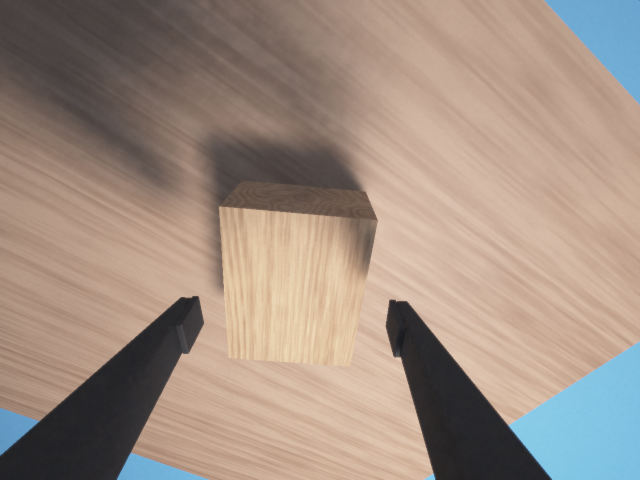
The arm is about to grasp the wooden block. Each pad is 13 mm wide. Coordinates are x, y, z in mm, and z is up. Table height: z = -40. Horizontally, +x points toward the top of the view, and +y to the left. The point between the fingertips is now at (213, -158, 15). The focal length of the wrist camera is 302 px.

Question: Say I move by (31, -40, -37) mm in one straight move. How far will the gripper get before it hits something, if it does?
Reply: About 32 mm

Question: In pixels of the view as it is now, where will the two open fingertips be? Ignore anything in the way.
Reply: (314, 196) and (471, 198)

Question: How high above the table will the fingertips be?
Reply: 17 mm

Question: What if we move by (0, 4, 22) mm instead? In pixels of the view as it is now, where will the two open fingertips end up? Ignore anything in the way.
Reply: (164, 355) and (388, 359)

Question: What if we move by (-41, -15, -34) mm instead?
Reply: (266, 330) and (394, 332)
